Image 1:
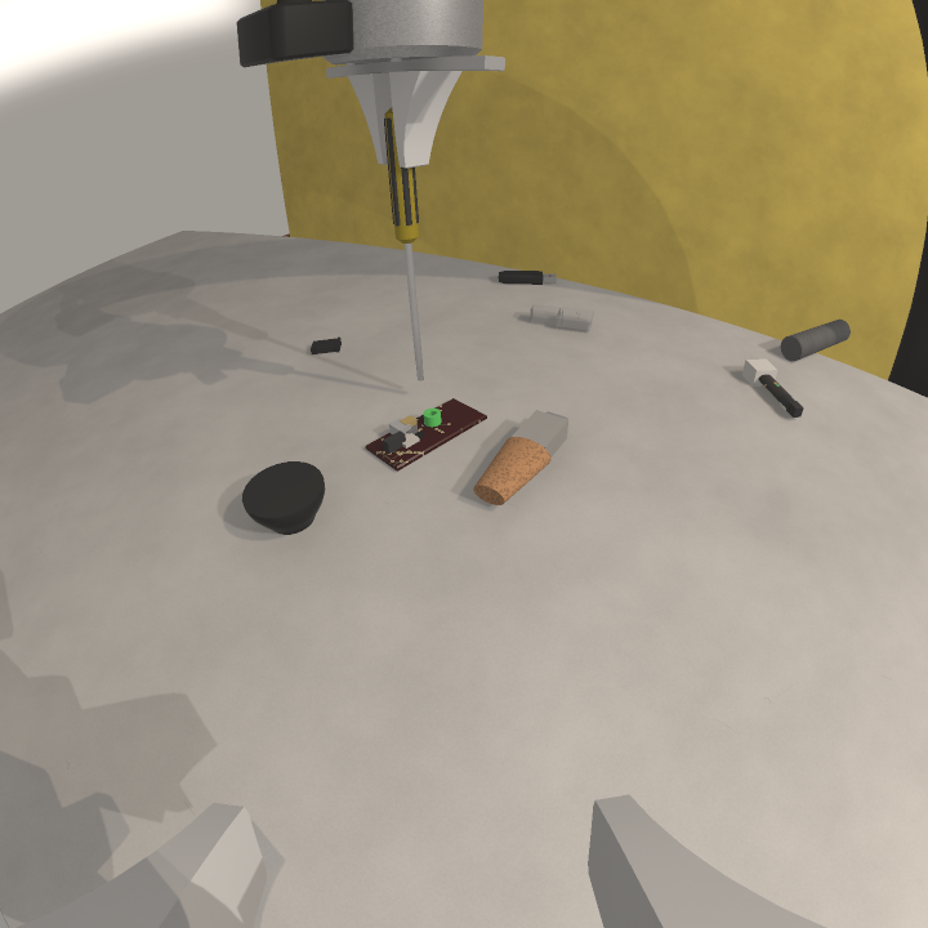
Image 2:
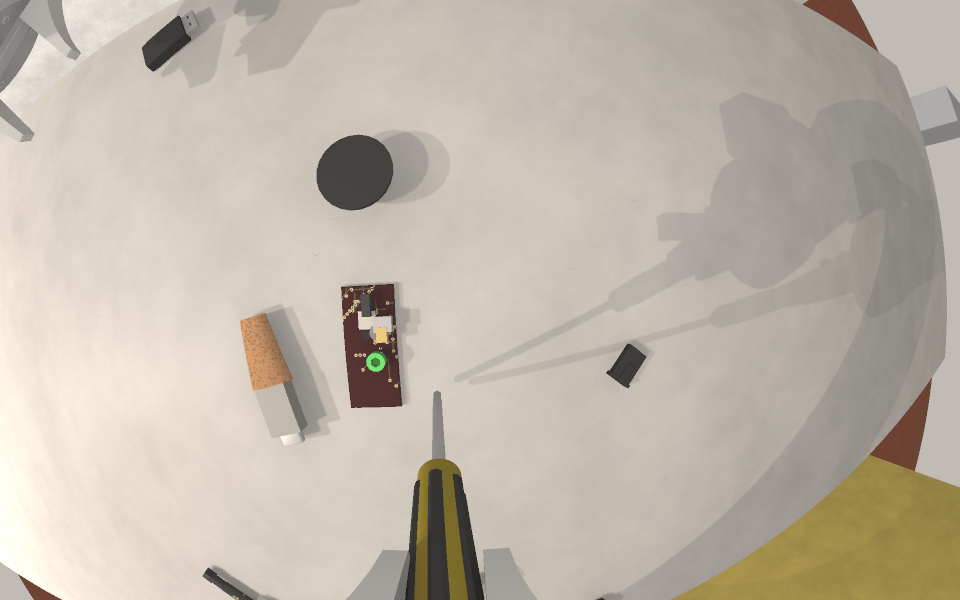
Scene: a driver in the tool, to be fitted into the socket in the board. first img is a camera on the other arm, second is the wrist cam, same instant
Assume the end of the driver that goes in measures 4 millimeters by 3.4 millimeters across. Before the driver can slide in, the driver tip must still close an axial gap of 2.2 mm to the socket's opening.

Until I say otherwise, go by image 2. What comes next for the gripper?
Shift the driver 29 mm to the left and 15 mm toward the top of the picture. Then guide it straight in.
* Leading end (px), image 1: x=420, y=379
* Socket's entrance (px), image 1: x=431, y=412
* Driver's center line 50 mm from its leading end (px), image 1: x=412, y=296
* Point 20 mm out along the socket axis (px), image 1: x=428, y=379
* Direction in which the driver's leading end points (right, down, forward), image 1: [0.04, 0.78, 0.62]
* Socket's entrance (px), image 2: x=375, y=362
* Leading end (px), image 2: x=437, y=394
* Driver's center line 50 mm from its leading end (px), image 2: x=438, y=433
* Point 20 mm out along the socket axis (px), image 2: x=368, y=371
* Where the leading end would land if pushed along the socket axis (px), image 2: x=437, y=393
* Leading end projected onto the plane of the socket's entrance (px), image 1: x=421, y=383
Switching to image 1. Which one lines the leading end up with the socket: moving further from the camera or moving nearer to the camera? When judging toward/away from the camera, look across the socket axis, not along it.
Nearer
